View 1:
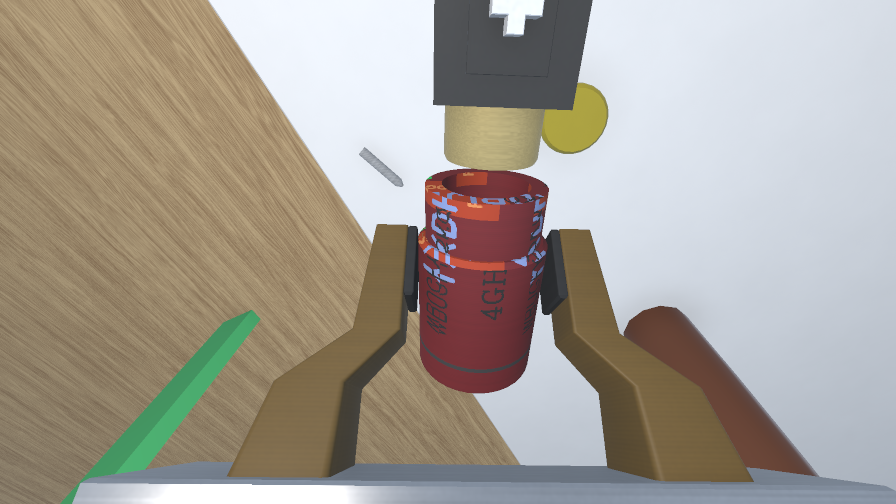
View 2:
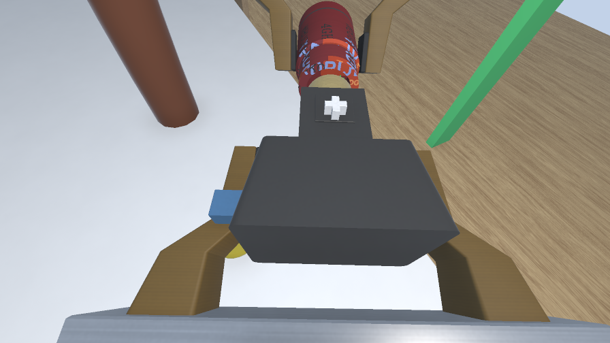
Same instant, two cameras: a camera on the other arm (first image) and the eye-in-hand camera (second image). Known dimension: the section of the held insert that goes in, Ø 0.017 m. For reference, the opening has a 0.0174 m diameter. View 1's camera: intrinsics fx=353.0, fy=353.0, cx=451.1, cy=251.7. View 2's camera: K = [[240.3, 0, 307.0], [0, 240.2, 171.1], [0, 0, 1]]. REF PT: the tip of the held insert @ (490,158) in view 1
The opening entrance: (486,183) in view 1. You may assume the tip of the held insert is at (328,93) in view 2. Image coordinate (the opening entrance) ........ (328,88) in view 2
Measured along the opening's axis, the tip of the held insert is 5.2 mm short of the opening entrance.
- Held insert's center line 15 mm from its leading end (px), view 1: (497,66)
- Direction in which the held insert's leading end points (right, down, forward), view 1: [-0.04, 0.88, 0.47]
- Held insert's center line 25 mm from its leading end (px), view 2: (331,144)
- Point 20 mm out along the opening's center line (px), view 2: (330,125)
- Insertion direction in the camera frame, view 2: [0.01, -0.84, 0.54]
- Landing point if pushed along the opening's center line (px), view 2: (328,84)
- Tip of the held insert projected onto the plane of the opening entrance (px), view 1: (487,186)
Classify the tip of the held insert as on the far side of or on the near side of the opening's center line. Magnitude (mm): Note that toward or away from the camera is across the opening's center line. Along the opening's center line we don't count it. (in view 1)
1.8 mm to the near side
